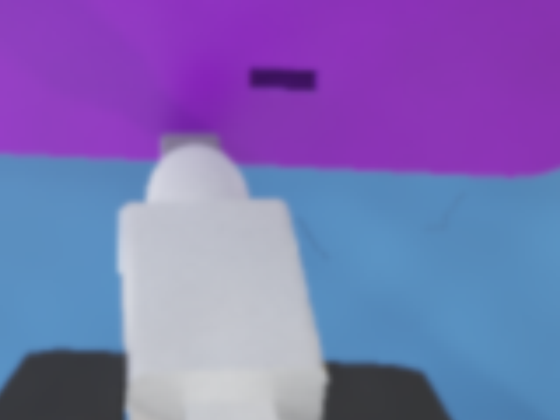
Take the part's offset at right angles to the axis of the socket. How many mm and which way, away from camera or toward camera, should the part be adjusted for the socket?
7.0 mm toward the camera.

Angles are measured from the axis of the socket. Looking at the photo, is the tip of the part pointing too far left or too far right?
It's pointing too far left.

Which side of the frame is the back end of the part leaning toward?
Right

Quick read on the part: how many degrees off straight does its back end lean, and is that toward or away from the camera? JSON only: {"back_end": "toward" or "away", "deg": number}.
{"back_end": "toward", "deg": 5}

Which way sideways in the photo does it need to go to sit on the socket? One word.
right

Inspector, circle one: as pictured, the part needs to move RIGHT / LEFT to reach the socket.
Right
